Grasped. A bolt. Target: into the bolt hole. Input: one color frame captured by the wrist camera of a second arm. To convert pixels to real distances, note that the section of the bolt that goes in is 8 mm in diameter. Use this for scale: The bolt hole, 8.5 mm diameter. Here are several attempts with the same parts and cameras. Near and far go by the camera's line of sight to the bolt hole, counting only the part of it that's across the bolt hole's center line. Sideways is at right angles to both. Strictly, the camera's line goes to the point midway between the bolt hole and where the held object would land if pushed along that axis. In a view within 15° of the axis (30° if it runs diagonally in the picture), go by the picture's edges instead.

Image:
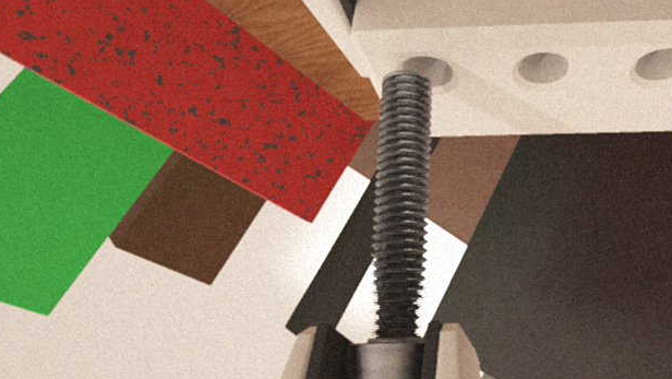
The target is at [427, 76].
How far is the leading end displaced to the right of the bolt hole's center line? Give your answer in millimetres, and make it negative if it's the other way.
-3.1

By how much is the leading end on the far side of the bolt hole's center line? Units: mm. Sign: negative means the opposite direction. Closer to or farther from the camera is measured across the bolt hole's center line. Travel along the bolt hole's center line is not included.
-3.8

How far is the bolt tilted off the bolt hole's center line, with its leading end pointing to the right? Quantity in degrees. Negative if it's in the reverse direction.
-3

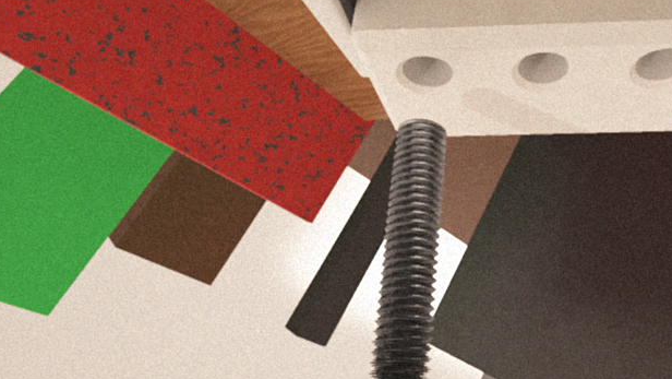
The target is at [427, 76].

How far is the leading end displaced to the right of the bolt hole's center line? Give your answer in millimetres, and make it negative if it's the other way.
0.0

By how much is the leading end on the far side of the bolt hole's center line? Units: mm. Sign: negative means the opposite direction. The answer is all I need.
0.0

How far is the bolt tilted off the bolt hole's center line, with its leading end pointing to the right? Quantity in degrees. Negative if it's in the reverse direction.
0

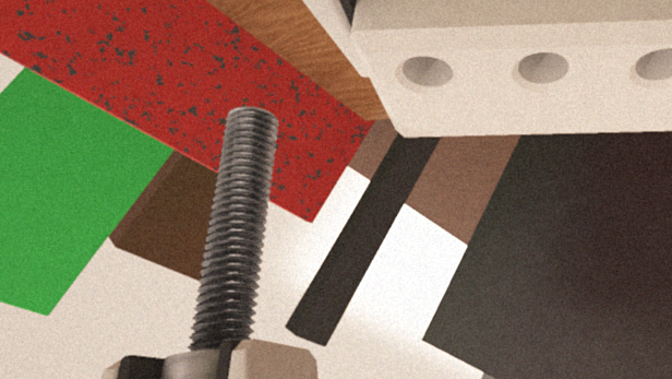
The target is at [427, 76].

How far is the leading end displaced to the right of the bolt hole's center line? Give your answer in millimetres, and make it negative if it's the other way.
-26.0

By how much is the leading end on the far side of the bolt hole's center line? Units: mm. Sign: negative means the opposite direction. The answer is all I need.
+15.3

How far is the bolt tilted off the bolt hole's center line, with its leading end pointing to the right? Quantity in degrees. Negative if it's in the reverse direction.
-6
